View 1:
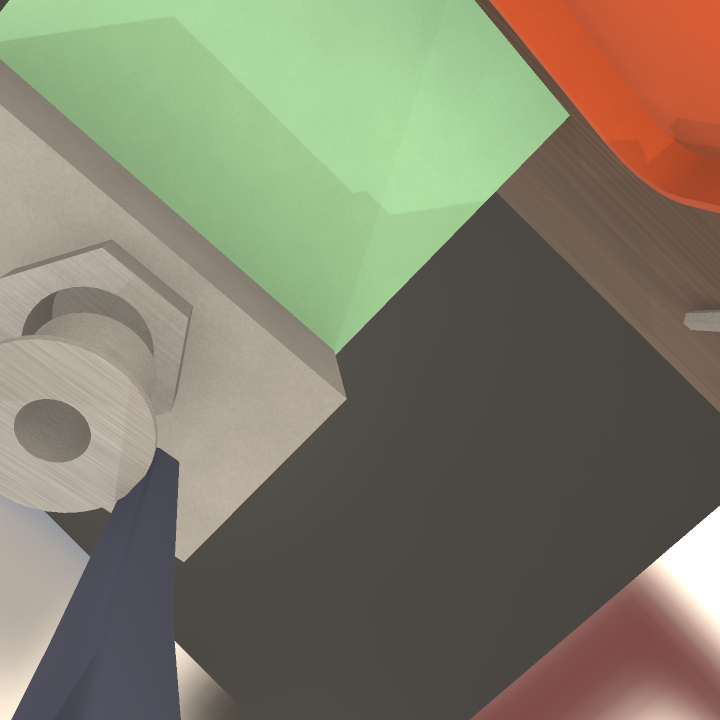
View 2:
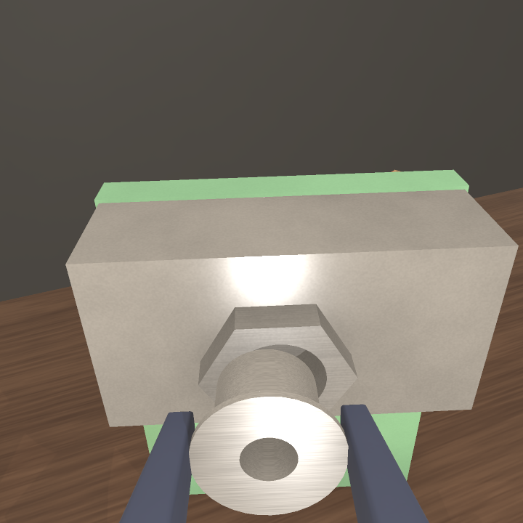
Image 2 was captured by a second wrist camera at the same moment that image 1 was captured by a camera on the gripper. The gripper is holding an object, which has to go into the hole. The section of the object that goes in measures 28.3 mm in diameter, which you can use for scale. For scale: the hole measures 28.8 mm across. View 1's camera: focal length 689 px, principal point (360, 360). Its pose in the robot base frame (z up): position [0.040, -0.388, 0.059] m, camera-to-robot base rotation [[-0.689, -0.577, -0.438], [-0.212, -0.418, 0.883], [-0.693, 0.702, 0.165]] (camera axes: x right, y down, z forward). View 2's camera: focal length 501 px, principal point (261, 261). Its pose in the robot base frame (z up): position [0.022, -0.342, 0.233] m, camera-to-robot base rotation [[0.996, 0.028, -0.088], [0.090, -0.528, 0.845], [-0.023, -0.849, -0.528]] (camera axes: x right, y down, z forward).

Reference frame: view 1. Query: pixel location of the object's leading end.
(91, 371)
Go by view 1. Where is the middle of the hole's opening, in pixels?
(88, 348)
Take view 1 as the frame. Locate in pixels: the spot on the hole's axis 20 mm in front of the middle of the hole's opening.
(63, 380)
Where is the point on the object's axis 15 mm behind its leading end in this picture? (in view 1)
(70, 405)
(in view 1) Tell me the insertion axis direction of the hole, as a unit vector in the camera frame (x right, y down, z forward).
[-0.12, -0.34, 0.93]
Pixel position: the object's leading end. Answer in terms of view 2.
(266, 390)
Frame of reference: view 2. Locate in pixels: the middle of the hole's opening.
(278, 381)
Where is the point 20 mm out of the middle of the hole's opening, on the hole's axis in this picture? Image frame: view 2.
(283, 437)
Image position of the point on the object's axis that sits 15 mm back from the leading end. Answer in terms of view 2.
(267, 429)
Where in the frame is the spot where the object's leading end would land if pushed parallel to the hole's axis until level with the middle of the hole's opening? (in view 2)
(265, 377)
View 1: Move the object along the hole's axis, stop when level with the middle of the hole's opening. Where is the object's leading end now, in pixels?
(97, 364)
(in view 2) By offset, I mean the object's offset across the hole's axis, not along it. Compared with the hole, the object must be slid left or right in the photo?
Right
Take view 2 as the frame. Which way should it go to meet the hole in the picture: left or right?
Right
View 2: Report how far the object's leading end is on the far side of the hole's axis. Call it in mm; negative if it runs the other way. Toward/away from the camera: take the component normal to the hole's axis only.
-1.9
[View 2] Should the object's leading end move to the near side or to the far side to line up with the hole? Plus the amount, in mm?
Far side, 1.9 mm
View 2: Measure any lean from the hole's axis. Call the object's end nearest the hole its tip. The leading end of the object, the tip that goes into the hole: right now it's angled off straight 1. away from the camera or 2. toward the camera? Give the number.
1
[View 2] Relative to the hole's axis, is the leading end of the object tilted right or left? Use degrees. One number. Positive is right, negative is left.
1
